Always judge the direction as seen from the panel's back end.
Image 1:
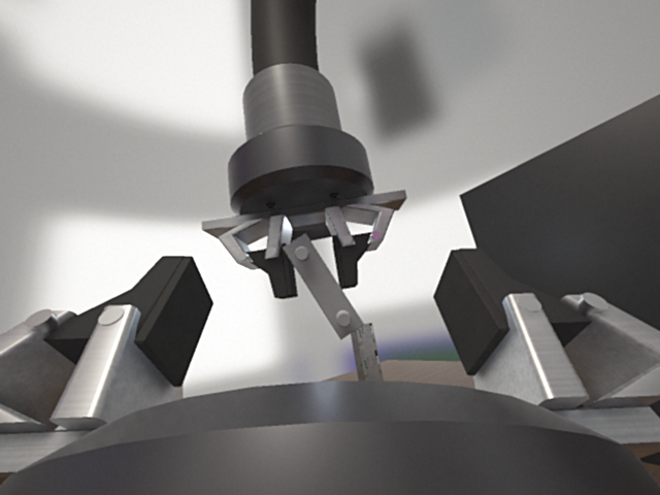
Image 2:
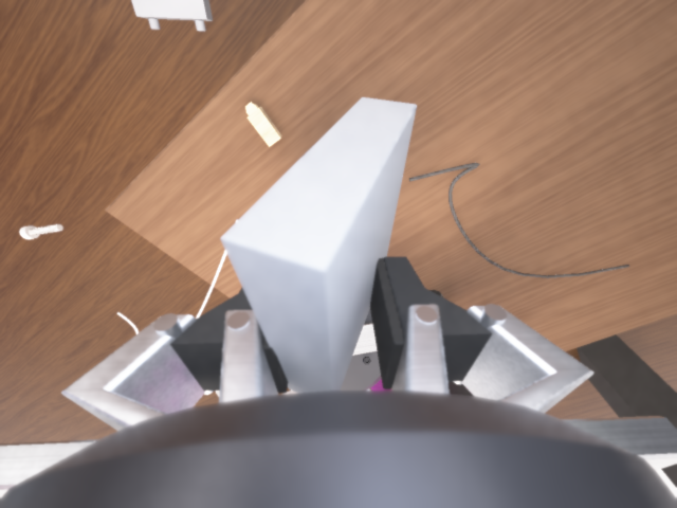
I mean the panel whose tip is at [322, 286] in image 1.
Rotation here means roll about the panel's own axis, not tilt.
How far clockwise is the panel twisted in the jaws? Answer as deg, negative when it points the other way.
+23.7
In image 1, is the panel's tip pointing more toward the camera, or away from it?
toward
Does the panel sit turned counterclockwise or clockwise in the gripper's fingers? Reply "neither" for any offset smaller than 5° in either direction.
clockwise
